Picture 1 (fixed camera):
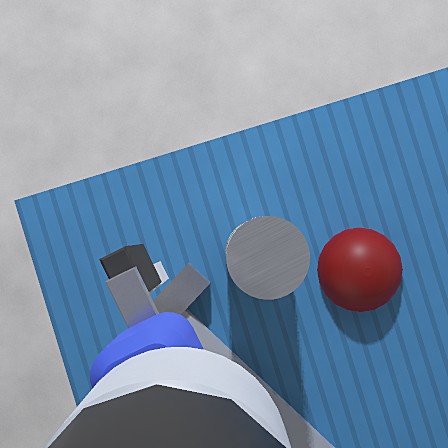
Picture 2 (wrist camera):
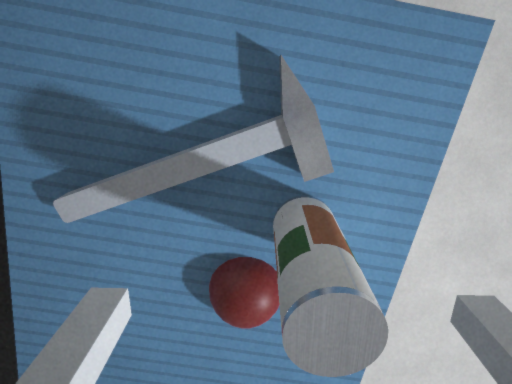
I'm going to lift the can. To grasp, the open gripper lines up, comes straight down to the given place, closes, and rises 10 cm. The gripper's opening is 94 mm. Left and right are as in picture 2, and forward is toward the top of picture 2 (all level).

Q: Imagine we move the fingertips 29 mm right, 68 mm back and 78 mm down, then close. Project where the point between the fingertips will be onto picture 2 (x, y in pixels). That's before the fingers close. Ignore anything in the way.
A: (325, 314)

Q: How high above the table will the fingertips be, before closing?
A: 110 mm

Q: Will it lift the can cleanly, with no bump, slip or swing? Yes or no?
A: Yes

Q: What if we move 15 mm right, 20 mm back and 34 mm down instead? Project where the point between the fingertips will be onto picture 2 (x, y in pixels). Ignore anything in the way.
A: (319, 292)

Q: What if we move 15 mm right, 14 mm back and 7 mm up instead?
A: (343, 362)

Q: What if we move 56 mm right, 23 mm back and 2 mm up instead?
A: (470, 370)
